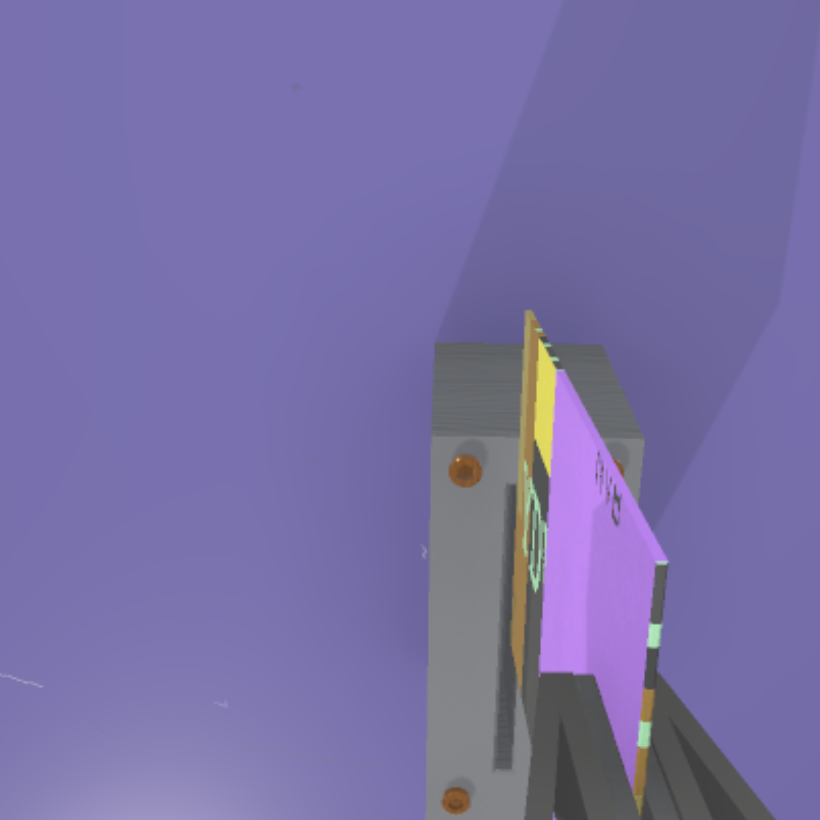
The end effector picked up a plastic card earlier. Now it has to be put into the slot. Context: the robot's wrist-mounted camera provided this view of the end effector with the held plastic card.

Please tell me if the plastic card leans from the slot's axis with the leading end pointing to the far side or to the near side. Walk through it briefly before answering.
If it were straight, the plastic card would be seen about 24° from end-on
It's seen about 22° from end-on
Its tail end leans 24 - 22 = 2° to the near side, so its leading end points to the far side
Answer: Far side
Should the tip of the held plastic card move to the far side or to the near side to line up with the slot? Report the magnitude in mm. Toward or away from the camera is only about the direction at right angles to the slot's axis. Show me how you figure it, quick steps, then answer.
Leading end at [520, 485], slot at [510, 637]
Gap along the axis ≈ 5.5 mm
Pushed straight in, it lands at [518, 471]
Its miss has a component of 164.0 px to the near side
Scale that way ≈ 5.44 px/mm
Offset = 164.0 / 5.44 = 30.1 mm
Answer: Far side, 30.1 mm
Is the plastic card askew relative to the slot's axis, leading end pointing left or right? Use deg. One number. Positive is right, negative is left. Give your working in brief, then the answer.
Leading end at [520, 485]
50 mm back along its center line: [567, 646]
If it were straight, that would be at [546, 663]
The difference has a component of 22.3 px right
At about 9.05 px/mm, that's 22.3 / 9.05 = 2.5 mm
Its tail end leans asin(2.5 / 50) = 3° that way, so its leading end points left
Answer: -3
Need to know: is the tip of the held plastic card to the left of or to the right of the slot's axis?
Right
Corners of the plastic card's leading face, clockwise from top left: [524, 319], [531, 319], [516, 633], [510, 633]
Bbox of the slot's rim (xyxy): [495, 485, 527, 771]
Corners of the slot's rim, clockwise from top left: [509, 485], [527, 485], [512, 771], [495, 771]
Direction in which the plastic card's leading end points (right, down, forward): [0.00, -0.38, 0.92]
